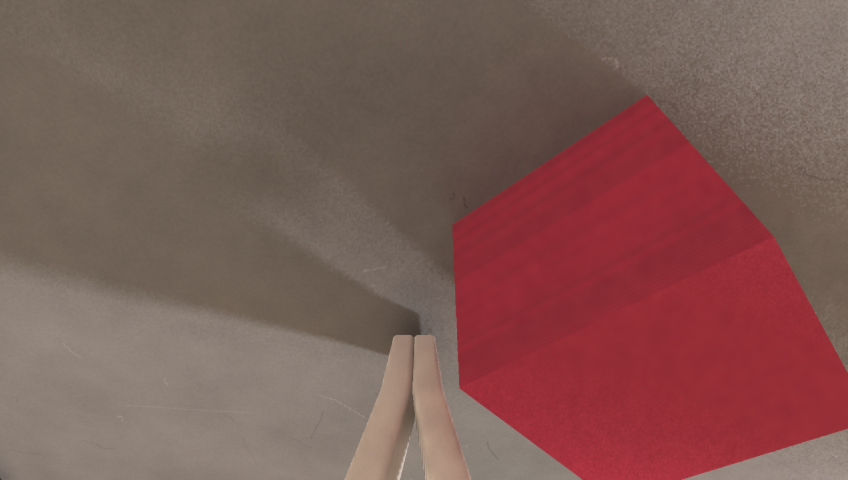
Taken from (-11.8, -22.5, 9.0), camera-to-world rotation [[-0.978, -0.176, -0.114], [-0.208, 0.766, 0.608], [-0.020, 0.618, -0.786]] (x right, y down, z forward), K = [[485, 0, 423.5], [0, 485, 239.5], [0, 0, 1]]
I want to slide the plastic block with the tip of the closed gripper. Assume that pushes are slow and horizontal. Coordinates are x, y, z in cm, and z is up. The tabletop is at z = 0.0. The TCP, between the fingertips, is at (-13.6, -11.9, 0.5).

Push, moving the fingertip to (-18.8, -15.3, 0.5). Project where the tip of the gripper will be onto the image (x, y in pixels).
(650, 302)

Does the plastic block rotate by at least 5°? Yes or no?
Yes

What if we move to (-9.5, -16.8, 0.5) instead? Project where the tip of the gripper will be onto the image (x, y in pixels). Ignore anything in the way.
(262, 178)
